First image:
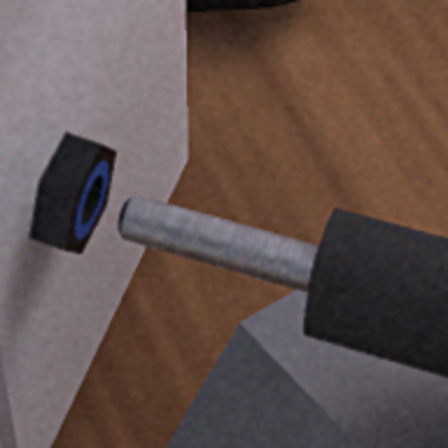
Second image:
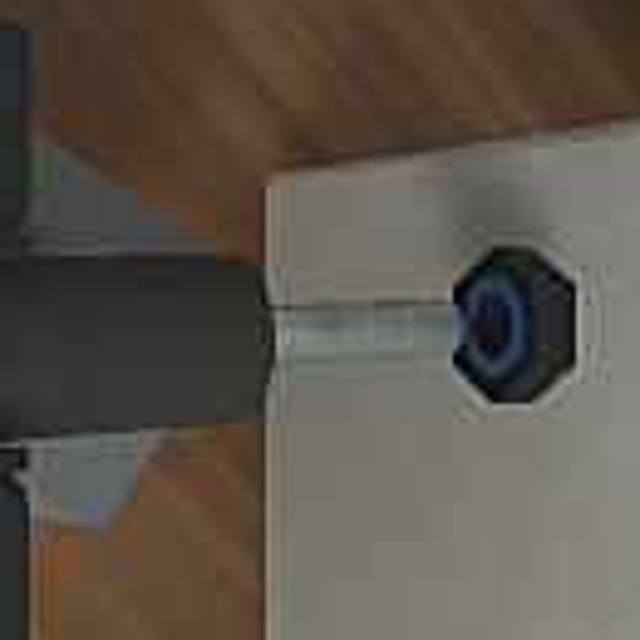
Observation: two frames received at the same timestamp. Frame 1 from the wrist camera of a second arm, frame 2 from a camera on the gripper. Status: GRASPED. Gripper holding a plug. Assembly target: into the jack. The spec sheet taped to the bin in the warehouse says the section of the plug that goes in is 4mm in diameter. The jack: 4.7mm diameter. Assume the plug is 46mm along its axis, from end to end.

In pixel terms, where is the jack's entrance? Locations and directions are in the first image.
[92, 200]
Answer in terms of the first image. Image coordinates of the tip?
[123, 215]
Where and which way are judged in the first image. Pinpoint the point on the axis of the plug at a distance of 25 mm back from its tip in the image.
[402, 294]
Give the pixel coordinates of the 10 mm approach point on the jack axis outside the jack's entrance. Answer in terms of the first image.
[197, 236]
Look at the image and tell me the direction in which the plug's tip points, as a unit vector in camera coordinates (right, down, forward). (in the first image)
[-0.94, -0.20, 0.29]
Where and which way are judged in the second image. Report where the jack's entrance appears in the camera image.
[492, 325]
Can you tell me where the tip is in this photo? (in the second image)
[450, 327]
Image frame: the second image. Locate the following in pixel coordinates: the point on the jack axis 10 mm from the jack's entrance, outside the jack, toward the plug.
[373, 324]
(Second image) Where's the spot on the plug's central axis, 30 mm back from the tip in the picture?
[57, 346]
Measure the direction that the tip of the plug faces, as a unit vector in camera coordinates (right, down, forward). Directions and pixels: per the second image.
[0.78, -0.02, 0.62]
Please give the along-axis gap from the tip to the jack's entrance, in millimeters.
2.9 mm
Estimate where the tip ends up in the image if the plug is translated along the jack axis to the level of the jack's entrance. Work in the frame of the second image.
[484, 327]
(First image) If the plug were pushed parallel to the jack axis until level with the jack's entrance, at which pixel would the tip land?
[93, 204]
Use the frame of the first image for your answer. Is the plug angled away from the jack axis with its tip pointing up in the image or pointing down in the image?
down
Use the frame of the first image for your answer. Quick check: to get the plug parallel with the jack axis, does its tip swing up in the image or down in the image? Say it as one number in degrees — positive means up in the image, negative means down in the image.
3
